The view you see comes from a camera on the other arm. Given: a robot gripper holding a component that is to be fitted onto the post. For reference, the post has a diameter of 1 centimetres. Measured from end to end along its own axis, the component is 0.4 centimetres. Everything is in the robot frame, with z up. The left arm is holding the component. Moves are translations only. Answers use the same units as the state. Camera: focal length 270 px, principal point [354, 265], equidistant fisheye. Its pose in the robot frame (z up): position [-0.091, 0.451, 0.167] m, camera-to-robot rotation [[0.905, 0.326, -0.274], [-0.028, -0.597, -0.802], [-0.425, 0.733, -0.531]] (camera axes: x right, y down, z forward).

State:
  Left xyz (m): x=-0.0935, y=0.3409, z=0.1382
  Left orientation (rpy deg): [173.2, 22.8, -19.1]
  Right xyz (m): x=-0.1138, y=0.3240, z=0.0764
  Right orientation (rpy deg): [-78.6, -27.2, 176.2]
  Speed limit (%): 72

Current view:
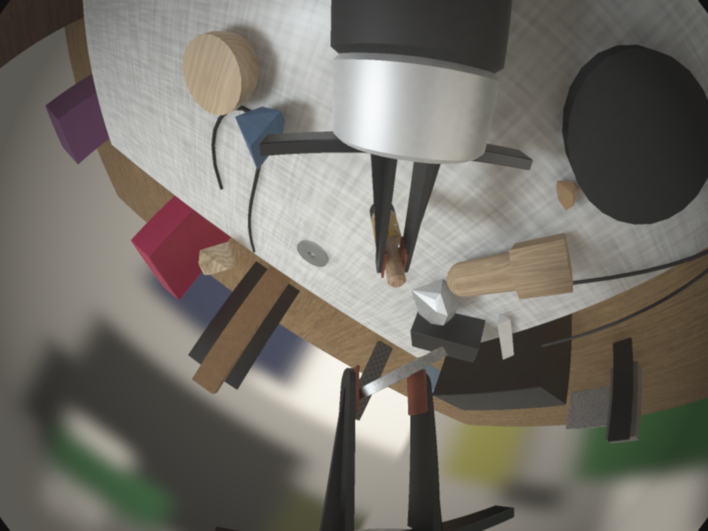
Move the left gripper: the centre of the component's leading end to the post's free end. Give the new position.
x=-0.1098, y=0.3362, z=0.0935

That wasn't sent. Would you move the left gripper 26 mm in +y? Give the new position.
x=-0.0935, y=0.3669, z=0.1382
